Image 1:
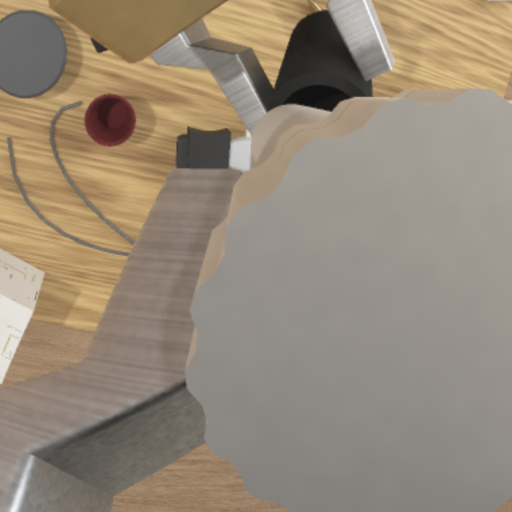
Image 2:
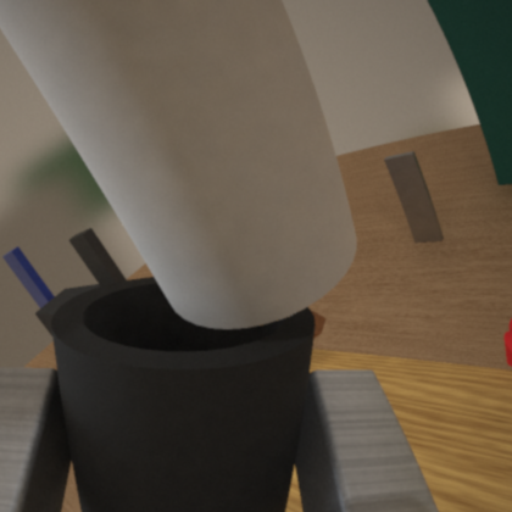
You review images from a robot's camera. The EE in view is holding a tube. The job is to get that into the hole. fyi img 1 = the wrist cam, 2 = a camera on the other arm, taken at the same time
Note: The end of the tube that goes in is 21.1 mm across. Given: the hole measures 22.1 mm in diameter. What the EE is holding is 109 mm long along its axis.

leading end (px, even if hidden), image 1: [291, 144]
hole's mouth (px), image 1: [320, 121]
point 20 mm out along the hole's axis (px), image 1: [314, 166]
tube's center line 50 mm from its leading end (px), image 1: [314, 174]
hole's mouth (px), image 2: [183, 309]
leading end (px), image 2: [260, 263]
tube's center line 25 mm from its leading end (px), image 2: [158, 38]
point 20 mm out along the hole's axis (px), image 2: [180, 122]
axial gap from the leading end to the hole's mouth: 5 mm
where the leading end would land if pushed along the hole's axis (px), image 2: [258, 310]
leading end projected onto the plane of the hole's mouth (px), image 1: [293, 133]

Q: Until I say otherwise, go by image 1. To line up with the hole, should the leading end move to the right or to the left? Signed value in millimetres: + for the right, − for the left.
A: 7

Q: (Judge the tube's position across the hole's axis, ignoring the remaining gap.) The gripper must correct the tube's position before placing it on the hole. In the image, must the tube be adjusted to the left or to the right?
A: To the right

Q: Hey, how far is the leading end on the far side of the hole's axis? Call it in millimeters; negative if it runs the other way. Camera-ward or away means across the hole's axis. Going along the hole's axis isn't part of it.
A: 5

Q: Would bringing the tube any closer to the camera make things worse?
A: No

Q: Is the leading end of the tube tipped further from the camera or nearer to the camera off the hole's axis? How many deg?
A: further, 30°

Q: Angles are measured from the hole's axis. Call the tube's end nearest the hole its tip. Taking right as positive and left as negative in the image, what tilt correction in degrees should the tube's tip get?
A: 7°

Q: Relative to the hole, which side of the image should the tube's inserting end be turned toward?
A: Right

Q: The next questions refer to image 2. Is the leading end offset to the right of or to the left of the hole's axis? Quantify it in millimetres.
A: right, 8 mm

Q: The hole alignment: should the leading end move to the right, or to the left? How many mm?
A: left, 8 mm
